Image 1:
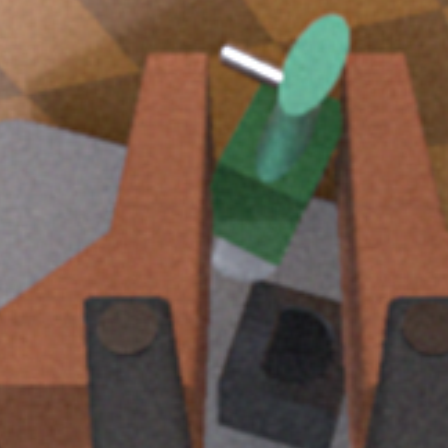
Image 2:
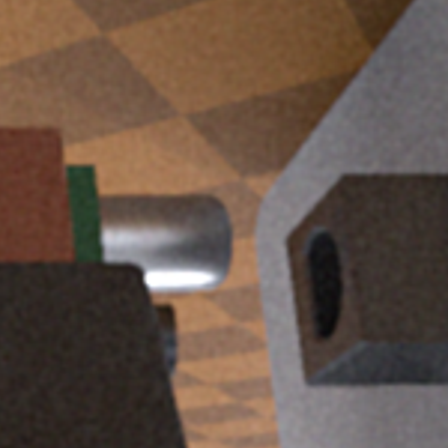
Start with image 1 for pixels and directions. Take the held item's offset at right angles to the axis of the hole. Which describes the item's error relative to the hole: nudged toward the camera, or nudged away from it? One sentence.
It's nudged away from the camera.

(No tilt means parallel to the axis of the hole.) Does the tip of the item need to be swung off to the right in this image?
Yes.

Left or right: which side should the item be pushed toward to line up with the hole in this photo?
right

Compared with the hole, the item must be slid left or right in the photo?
Right

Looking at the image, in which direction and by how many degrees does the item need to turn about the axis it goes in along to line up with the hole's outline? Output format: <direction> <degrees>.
counterclockwise 7

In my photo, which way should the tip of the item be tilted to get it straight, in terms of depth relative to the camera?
Toward the camera
